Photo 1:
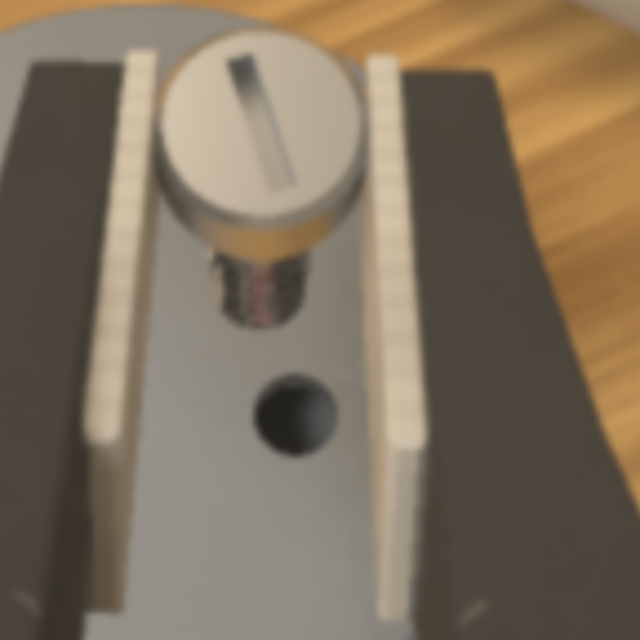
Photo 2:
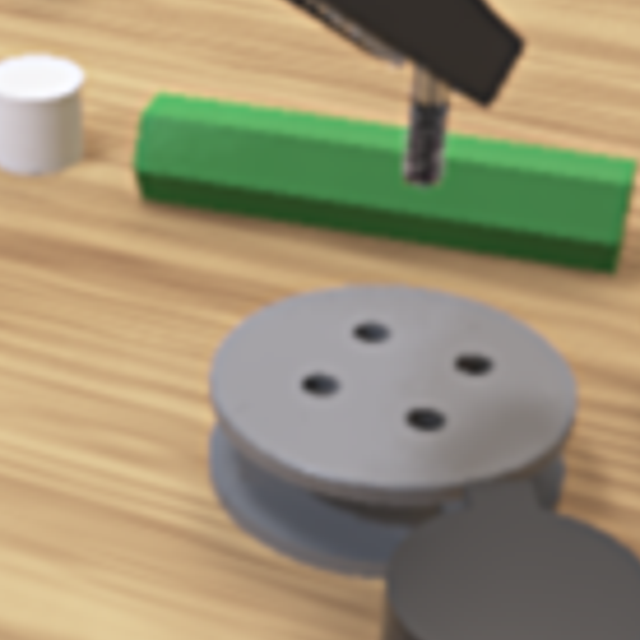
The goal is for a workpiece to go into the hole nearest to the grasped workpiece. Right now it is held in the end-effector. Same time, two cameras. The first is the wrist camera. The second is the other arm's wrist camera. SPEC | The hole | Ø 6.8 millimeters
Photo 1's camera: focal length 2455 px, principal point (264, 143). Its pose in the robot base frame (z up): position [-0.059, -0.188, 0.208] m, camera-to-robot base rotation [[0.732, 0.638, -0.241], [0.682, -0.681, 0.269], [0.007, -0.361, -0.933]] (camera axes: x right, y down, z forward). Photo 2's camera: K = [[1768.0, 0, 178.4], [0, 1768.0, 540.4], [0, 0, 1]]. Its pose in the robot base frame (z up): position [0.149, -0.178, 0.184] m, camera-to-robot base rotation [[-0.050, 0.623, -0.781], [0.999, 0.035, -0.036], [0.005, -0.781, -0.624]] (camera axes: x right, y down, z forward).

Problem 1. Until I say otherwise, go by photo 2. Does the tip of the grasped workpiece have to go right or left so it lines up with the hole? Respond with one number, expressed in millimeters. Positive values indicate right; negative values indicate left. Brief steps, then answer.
Bottom at (422, 178), hole at (425, 419)
Gap along the axis ≈ 43.1 mm
Pushed straight in, it lands at (398, 418)
Its miss has a component of 27.4 px left
Scale that way ≈ 6.17 px/mm
Offset = 27.4 / 6.17 = 4.4 mm
=> 4.4
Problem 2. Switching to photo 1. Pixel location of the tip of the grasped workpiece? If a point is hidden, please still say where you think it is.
(259, 287)
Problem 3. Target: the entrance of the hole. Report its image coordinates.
(295, 415)
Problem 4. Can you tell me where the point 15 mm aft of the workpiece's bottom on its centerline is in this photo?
(260, 204)
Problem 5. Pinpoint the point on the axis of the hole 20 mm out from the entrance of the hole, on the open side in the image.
(300, 343)
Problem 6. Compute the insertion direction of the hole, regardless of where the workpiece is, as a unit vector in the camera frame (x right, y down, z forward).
[-0.01, 0.36, 0.93]
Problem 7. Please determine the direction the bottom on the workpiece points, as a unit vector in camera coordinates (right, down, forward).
[0.00, 0.37, 0.93]
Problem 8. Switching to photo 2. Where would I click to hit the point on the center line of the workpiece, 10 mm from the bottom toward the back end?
(428, 115)
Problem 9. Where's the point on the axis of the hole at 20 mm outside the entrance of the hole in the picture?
(437, 313)
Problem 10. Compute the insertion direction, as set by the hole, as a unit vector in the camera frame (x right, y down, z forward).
[0.00, 0.78, 0.62]
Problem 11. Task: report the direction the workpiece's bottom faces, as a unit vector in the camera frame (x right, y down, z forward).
[-0.01, 0.78, 0.62]
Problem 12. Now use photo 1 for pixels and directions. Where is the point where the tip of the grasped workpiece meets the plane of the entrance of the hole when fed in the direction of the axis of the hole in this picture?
(256, 455)
